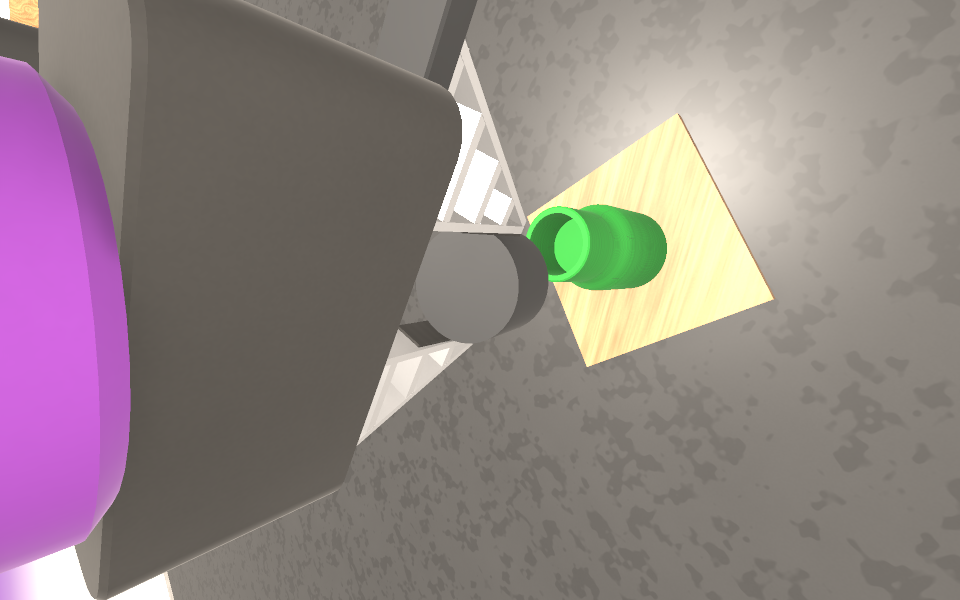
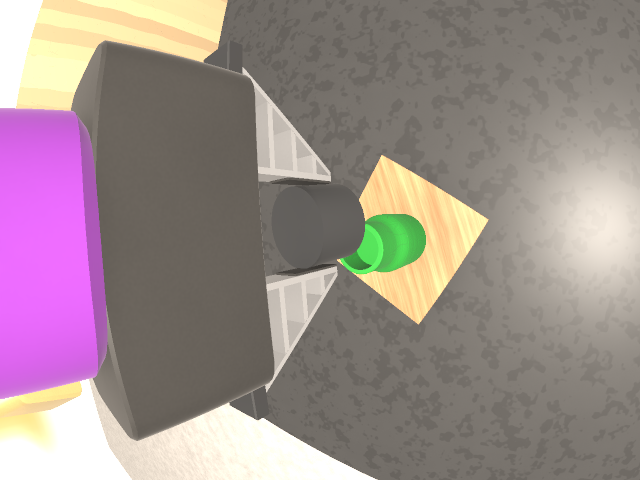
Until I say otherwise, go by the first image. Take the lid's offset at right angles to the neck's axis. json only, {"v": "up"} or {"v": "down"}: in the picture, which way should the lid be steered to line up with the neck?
{"v": "up"}

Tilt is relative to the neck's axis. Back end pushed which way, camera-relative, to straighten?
Away from the camera.

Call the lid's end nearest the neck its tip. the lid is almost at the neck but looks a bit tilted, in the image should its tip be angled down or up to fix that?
its tip should be angled down.

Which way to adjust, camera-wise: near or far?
Near.

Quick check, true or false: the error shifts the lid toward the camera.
False
